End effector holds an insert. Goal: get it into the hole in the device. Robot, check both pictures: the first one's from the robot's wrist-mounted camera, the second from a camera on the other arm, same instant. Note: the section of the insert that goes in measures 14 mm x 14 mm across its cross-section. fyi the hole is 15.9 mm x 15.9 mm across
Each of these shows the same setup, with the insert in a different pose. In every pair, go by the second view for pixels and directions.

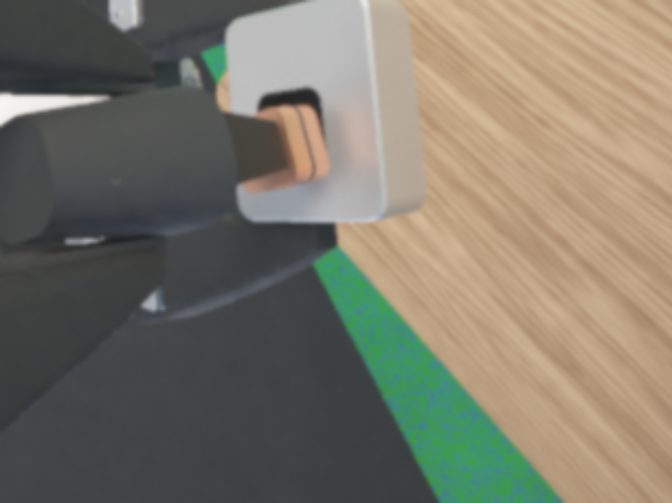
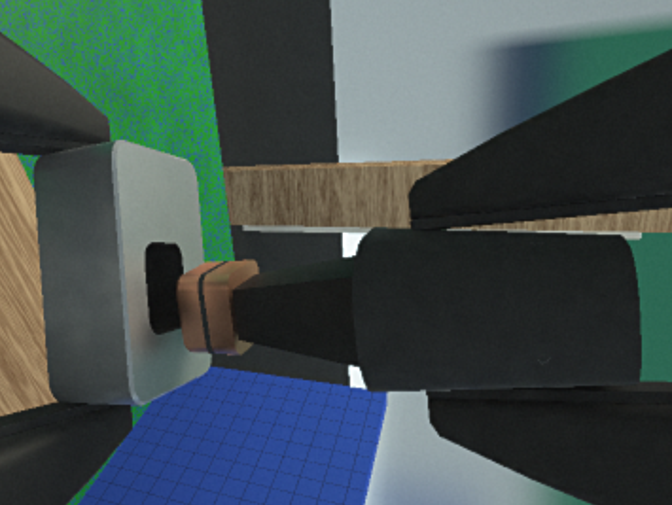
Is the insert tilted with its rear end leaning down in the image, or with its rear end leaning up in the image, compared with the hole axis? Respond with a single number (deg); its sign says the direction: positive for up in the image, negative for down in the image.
-2
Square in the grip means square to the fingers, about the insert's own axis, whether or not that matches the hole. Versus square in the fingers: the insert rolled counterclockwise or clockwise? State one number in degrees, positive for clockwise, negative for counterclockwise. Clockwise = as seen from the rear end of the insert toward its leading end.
-11
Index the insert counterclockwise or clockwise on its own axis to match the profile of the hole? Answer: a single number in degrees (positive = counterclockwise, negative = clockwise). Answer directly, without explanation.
-11
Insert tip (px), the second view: (196, 305)

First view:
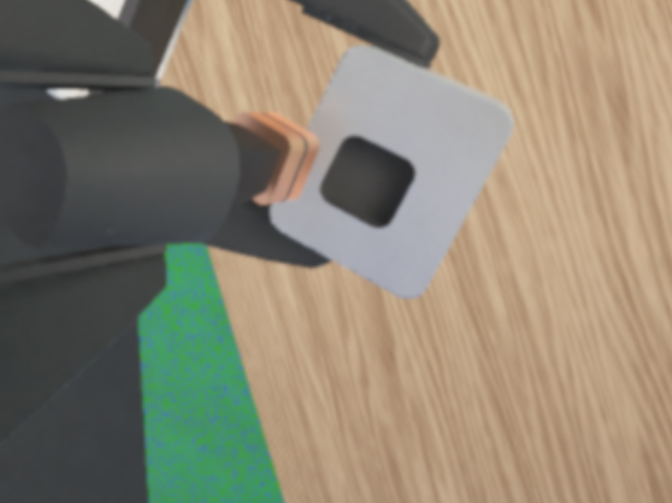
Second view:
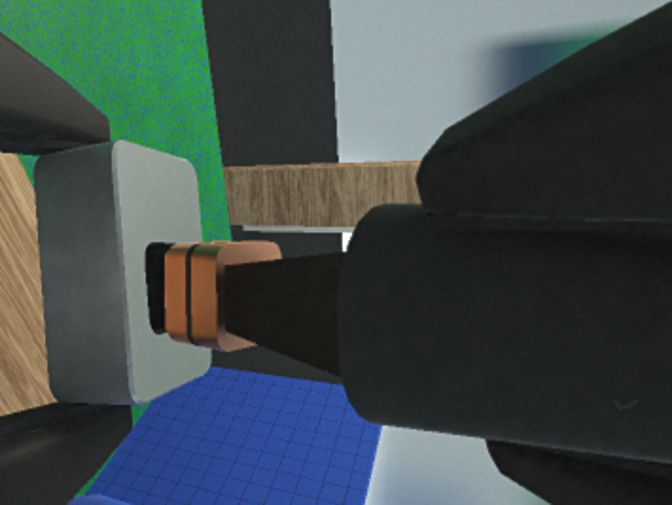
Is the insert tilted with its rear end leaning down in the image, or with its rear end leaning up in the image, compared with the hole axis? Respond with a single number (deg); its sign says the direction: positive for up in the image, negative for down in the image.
-6
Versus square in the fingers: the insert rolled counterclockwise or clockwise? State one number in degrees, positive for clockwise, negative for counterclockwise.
31
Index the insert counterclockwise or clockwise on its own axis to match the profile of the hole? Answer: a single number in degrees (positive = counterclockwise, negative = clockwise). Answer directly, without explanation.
-2
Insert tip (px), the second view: (197, 289)

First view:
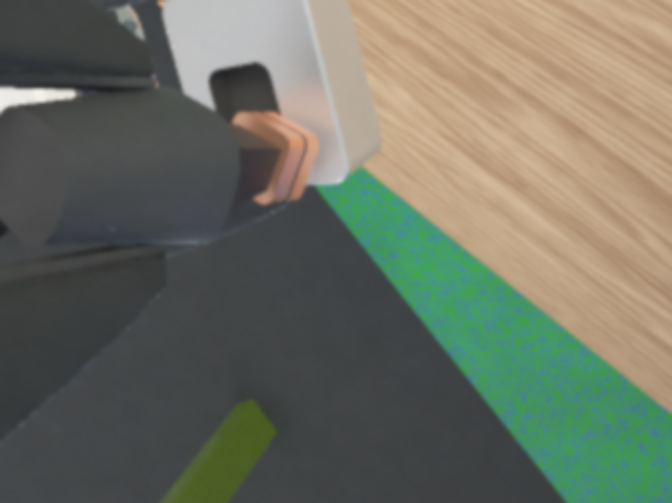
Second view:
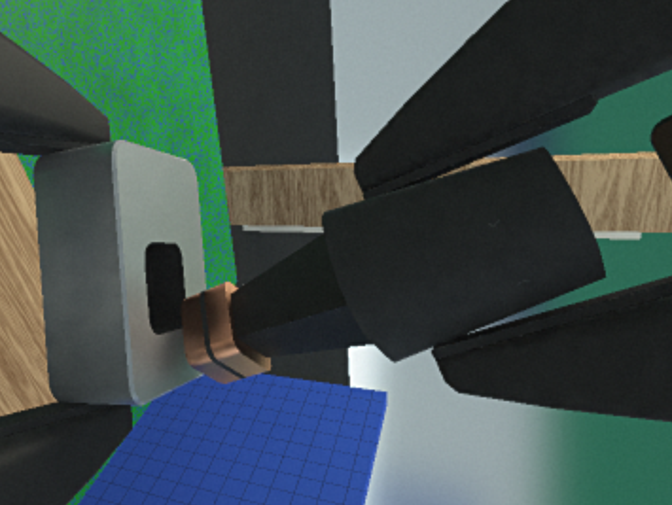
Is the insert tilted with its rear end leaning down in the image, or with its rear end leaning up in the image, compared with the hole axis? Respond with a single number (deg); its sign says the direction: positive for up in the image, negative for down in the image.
17
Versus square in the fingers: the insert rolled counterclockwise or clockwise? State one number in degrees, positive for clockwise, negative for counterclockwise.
29
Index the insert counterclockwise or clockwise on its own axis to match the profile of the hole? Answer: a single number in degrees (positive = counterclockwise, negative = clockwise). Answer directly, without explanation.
29
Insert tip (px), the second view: (202, 342)

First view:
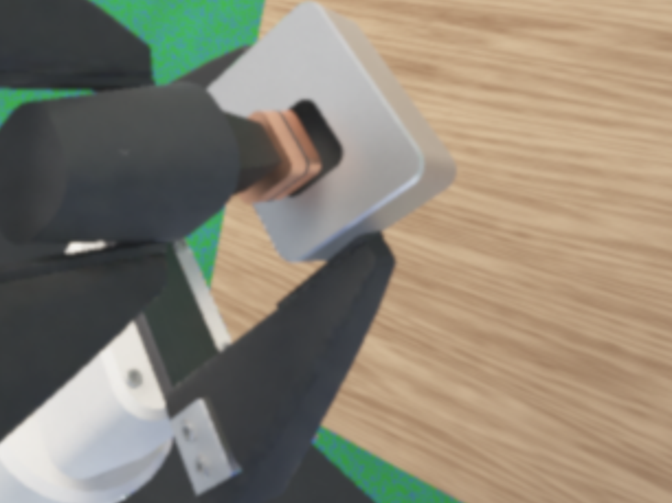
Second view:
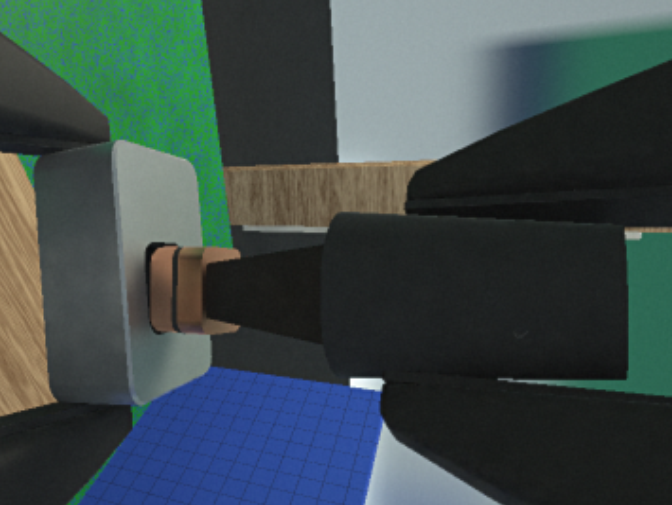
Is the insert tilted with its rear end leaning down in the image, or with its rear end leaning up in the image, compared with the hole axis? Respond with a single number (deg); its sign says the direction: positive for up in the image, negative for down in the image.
-4
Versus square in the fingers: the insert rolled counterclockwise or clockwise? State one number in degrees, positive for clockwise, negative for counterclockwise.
-29
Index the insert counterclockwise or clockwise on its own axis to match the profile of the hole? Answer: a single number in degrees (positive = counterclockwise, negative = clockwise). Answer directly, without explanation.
3
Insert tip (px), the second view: (171, 289)
